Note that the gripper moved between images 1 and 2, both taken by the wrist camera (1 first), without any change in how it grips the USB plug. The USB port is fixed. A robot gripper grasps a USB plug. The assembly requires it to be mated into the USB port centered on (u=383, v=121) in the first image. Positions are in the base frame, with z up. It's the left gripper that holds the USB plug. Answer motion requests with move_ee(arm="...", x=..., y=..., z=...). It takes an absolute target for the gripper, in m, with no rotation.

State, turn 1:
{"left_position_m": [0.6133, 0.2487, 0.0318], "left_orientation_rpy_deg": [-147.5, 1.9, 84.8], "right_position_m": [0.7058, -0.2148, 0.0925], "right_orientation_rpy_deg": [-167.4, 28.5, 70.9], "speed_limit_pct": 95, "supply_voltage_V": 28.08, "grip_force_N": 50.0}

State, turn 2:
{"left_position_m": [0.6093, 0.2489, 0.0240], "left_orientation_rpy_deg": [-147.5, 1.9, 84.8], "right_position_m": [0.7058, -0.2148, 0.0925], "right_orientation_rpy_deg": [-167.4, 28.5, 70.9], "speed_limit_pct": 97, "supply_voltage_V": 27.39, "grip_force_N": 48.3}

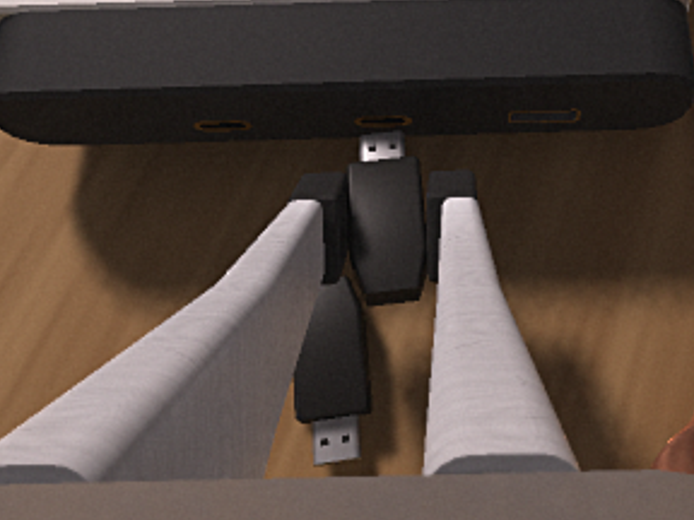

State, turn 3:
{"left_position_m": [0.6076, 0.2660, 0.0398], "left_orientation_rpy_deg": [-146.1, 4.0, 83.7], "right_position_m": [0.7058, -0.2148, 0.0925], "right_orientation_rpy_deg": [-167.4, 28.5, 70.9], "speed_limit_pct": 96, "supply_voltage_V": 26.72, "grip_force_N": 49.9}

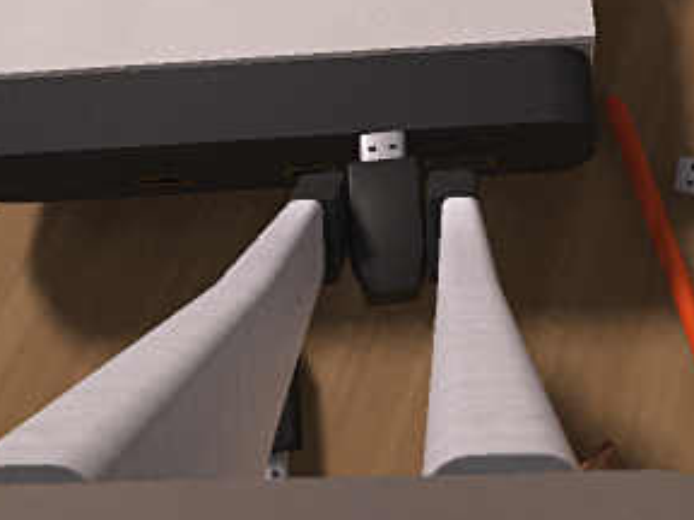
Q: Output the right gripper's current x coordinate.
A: 0.7058 m
